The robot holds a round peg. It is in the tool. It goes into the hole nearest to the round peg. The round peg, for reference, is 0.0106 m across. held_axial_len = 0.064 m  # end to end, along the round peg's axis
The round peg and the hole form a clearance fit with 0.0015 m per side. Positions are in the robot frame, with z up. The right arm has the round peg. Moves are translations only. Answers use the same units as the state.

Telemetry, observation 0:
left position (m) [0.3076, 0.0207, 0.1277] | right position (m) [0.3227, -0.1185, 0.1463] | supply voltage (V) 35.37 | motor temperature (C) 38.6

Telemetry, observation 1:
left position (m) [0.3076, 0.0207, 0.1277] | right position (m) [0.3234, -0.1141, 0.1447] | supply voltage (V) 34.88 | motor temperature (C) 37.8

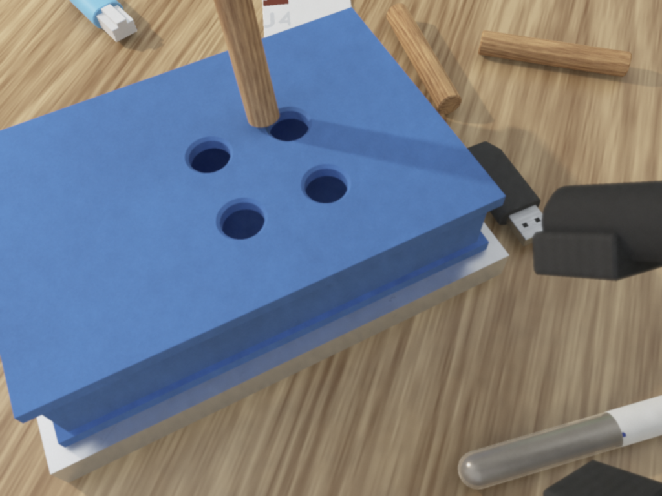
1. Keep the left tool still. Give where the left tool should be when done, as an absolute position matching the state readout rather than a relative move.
[0.3076, 0.0207, 0.1277]
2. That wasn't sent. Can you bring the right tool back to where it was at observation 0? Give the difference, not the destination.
[-0.0007, -0.0044, 0.0016]
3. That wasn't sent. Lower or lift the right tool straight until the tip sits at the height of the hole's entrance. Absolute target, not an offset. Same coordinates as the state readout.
[0.3234, -0.1141, 0.1434]
